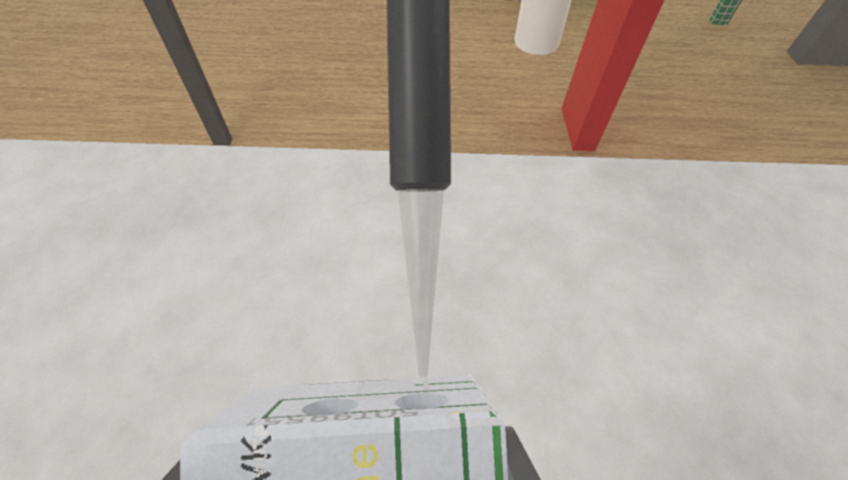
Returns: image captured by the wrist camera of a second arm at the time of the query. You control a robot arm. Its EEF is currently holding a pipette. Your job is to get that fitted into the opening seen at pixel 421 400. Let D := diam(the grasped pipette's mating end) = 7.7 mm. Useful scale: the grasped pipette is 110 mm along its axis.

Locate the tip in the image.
[423, 375]

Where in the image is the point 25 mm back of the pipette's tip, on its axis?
[421, 228]

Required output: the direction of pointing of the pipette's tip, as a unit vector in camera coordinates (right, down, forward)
[0.01, 1.00, 0.06]

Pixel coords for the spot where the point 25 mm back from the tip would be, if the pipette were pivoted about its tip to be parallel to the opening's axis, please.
[416, 229]

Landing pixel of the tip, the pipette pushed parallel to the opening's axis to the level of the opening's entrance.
[423, 386]

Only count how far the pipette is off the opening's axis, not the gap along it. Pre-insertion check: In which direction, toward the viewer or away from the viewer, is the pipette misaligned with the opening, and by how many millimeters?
Away from the viewer, 8 mm

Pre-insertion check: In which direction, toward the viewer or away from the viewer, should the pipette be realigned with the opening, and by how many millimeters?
Toward the viewer, 8 mm

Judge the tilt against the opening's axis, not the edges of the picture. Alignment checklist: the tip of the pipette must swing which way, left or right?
right

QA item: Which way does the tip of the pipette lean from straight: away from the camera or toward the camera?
The tip leans 8° away from the camera.

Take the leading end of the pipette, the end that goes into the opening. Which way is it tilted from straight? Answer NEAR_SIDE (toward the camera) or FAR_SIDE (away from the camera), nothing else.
FAR_SIDE
